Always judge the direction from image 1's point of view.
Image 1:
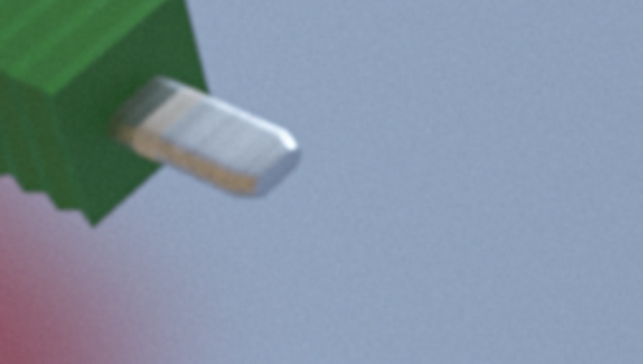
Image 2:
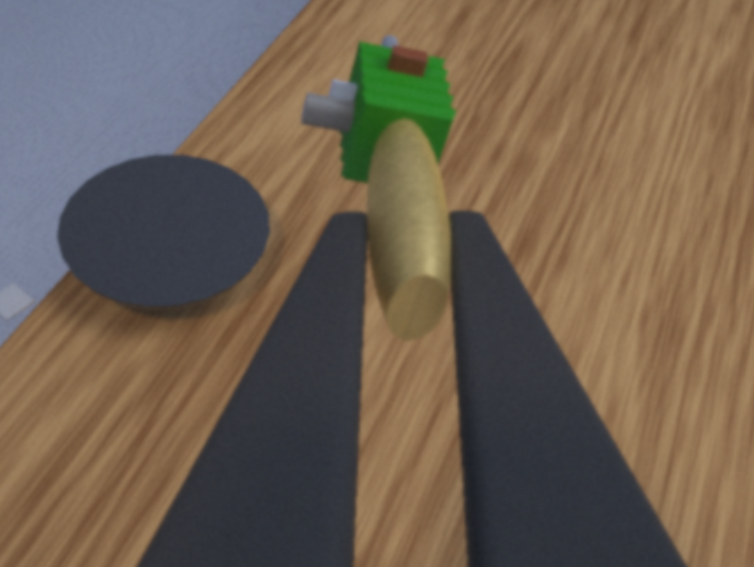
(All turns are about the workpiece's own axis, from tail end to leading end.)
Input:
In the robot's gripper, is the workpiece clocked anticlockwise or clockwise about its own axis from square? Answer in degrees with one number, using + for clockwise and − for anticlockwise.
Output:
-15

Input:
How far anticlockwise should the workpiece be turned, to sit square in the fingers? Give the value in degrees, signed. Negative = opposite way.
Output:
-15
